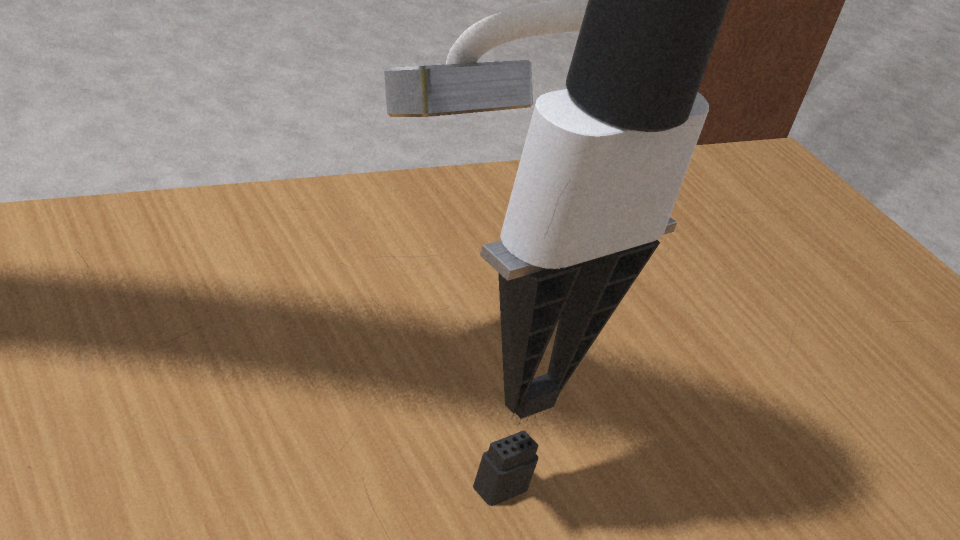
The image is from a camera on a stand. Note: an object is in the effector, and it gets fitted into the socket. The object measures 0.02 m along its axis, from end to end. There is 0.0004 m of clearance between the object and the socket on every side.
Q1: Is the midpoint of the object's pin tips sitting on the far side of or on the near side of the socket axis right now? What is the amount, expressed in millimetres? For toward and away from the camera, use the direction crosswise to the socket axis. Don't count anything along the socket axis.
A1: far side, 1.1 mm
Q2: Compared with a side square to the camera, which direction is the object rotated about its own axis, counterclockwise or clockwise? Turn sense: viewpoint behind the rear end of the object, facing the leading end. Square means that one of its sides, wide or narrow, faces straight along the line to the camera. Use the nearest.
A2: clockwise
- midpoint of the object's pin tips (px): (525, 416)
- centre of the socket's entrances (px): (514, 444)
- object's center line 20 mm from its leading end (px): (537, 387)
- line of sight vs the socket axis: 48°
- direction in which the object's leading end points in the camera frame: [-0.27, 0.77, 0.58]
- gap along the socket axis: 18.0 mm
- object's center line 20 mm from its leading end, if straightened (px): (535, 385)
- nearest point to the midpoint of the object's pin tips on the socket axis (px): (523, 417)
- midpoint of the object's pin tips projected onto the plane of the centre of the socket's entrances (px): (516, 443)
